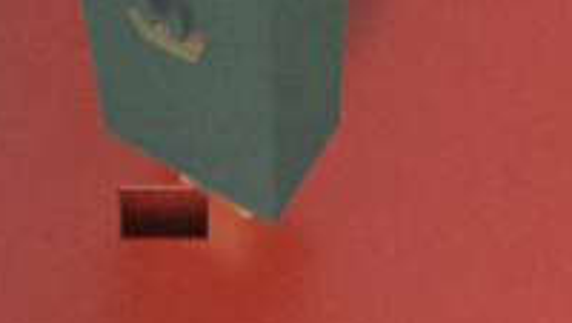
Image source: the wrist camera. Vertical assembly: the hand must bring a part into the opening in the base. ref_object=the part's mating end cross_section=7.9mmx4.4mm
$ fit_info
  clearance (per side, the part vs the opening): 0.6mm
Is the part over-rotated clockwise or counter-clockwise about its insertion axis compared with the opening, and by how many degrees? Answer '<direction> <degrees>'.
clockwise 31.7
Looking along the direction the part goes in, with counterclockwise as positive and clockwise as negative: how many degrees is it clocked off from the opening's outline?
-31.7°
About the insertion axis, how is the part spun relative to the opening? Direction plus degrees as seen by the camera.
CW 31.7°
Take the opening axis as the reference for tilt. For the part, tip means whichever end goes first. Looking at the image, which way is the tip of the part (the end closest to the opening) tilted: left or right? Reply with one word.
right
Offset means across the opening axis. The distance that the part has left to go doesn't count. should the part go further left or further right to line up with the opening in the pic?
further left
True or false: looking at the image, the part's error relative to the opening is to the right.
True
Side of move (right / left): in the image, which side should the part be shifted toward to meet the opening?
Left
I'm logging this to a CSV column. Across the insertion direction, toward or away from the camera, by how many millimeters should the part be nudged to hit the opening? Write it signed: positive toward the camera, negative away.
3.1
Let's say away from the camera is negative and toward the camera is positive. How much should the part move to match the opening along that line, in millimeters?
+3.1 mm
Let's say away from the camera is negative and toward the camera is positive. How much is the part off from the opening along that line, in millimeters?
-3.1 mm
